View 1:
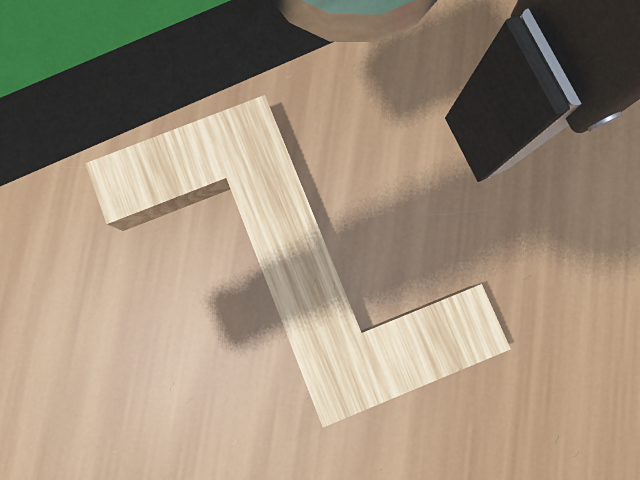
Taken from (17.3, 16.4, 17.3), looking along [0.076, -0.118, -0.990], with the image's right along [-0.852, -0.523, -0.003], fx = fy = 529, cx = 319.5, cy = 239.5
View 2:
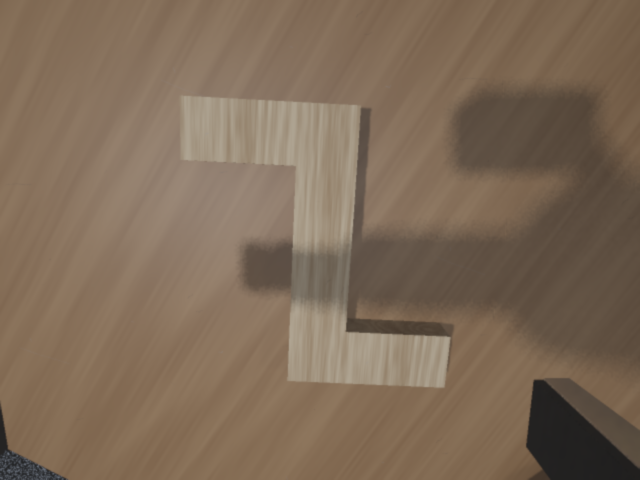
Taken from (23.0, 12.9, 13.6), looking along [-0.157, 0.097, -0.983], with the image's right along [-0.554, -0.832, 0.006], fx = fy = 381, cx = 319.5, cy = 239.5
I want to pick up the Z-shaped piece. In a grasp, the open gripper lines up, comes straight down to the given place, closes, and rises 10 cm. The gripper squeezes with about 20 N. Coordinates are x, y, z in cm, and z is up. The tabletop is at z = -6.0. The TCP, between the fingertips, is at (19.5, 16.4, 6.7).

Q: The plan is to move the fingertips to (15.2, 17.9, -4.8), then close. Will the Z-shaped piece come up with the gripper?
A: No

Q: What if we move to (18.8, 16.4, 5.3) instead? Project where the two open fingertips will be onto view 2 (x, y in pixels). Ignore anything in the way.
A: (72, 398) and (510, 397)

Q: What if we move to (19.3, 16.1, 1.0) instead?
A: (148, 311) and (448, 310)
